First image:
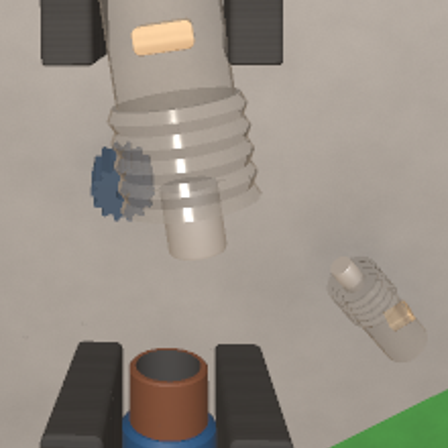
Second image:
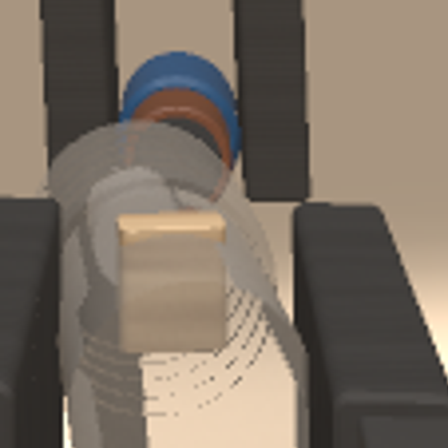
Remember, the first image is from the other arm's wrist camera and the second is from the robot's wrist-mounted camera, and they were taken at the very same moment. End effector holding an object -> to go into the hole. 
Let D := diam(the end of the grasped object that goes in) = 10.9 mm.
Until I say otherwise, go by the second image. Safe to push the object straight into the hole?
Not yet. Tilt the object's back end 8 degrees to the left, pivoting on its tip. Move the object 6 mm to the right. Then push it straight in.
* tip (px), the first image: (198, 250)
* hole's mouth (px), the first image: (168, 365)
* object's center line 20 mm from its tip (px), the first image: (182, 144)
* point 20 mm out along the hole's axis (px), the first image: (167, 261)
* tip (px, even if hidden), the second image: (129, 208)
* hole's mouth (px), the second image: (177, 162)
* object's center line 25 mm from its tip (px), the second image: (153, 283)
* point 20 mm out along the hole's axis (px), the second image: (176, 209)
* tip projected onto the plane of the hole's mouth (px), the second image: (135, 155)
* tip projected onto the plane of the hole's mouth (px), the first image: (199, 368)

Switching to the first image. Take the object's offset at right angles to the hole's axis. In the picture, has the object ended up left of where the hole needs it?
No

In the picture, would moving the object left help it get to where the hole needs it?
Yes

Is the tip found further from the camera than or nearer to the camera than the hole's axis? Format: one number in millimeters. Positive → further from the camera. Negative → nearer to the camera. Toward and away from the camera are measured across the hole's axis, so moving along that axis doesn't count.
-1
